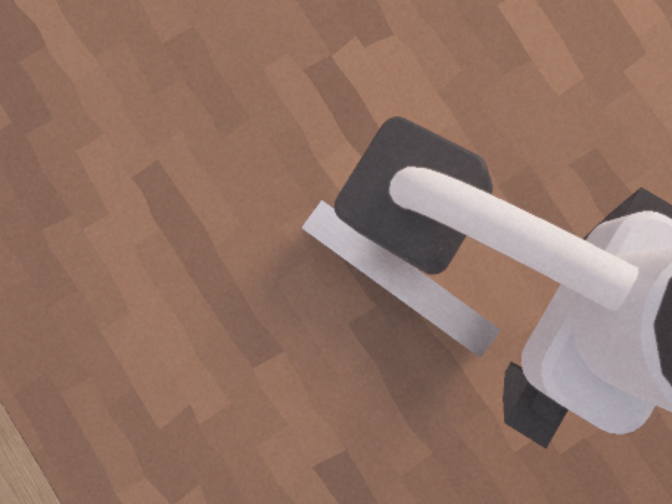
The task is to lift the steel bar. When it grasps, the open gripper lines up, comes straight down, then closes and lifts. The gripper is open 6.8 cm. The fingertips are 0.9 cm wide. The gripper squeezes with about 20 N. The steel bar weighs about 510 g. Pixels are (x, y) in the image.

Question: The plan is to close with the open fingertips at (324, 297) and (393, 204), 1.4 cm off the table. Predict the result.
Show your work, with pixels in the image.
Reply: Way in: clear.
The fingers overlap it by 1.3 cm from their tips.
Width at the pads: 1.9 cm
Once gripped, the pads press on it head-on.
Weight: about 510 g
Center of mass: (399, 278), 2.9 cm horizontally from the middle of where it's gripped
The pads can hold that.
Answer: It's held firmly, and lifts cleanly.
